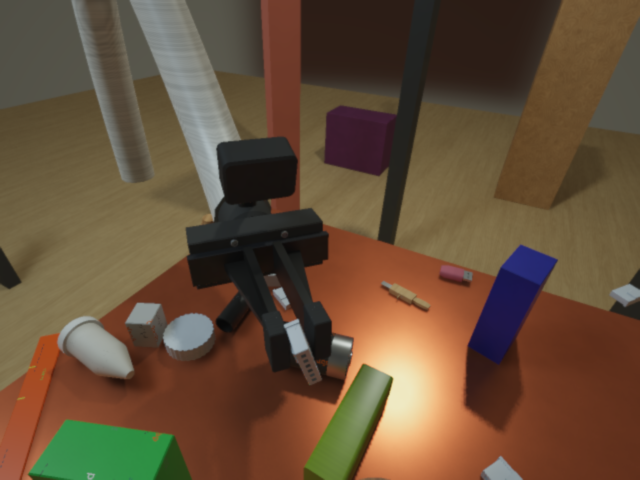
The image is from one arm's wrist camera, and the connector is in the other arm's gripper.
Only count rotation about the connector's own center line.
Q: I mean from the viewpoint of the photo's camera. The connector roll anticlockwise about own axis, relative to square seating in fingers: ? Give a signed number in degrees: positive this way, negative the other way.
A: +15
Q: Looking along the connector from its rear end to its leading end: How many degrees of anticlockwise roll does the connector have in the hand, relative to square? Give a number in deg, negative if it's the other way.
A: -15
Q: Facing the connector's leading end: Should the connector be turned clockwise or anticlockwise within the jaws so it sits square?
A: clockwise
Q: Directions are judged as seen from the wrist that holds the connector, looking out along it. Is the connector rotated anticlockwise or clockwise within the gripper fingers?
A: clockwise
